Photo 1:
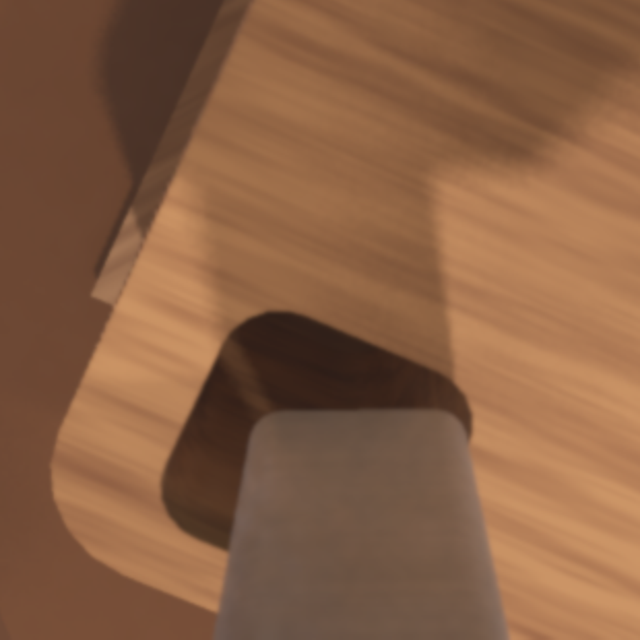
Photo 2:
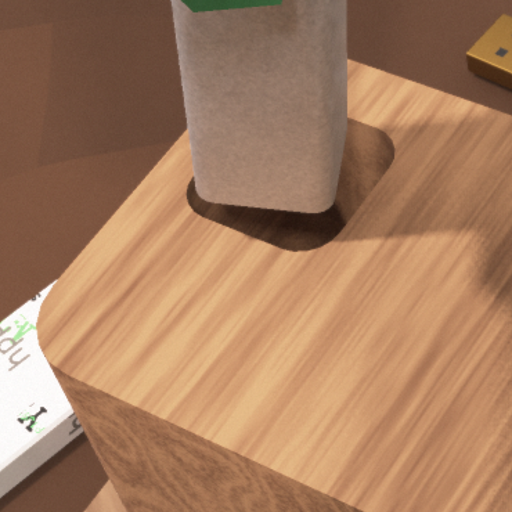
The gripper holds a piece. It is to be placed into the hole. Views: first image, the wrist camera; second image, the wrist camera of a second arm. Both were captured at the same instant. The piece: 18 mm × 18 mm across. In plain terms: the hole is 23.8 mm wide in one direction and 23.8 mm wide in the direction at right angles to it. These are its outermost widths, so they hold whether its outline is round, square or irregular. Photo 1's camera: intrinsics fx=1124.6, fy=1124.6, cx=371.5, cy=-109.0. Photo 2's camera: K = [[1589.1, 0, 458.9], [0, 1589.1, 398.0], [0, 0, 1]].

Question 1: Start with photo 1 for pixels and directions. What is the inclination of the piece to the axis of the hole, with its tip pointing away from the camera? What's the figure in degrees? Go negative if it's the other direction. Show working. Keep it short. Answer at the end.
Tip at (358, 518)
10 mm back along its center line: (359, 593)
If it were straight, that would be at (357, 613)
The difference has a component of 18.4 px toward the camera
At about 12.16 px/mm, that's 18.4 / 12.16 = 1.5 mm
Its rear end leans asin(1.5 / 10) = 9° that way, so its tip points away from the camera
Final answer: +9
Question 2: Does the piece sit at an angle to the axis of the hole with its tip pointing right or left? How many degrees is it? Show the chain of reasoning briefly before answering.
Tip at (358, 518)
10 mm back along its center line: (359, 593)
If it were straight, that would be at (357, 613)
The difference has a component of 1.2 px right
At about 13.57 px/mm, that's 1.2 / 13.57 = 0.1 mm
Its rear end leans asin(0.1 / 10) = 1° that way, so its tip points left
Final answer: Left, 1°
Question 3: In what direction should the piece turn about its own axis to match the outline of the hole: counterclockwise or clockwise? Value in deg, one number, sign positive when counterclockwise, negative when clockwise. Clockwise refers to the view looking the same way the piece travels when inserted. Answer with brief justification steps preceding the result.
Across its tip, its midline runs from (249, 519) to (467, 517)
Matched to the hole, that would run from (259, 474) to (457, 562)
So it's rolled about 25° counterclockwise
Final answer: -25
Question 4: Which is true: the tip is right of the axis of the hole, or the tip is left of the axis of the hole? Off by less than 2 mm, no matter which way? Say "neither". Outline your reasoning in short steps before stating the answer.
Tip at (358, 518), hole at (316, 456)
Gap along the axis ≈ 7.3 mm
Pushed straight in, it lands at (359, 461)
Its miss has a component of 43.3 px right
Scale that way ≈ 11.25 px/mm
Offset = 43.3 / 11.25 = 3.8 mm
Final answer: Right
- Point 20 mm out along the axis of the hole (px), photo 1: (303, 637)
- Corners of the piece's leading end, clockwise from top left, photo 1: (249, 410), (466, 408), (467, 626), (249, 629)
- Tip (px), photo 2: (272, 155)
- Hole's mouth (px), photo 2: (290, 171)
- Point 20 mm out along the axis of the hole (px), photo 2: (261, 63)
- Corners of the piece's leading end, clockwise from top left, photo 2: (216, 98), (350, 112), (332, 216), (192, 201)
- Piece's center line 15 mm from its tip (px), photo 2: (267, 74)
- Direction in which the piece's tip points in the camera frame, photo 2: [-0.05, 0.54, 0.84]
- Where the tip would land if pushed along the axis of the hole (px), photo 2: (283, 193)
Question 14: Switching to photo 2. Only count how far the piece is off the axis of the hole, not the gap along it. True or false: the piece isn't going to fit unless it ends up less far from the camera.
False
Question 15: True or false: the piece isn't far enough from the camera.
True
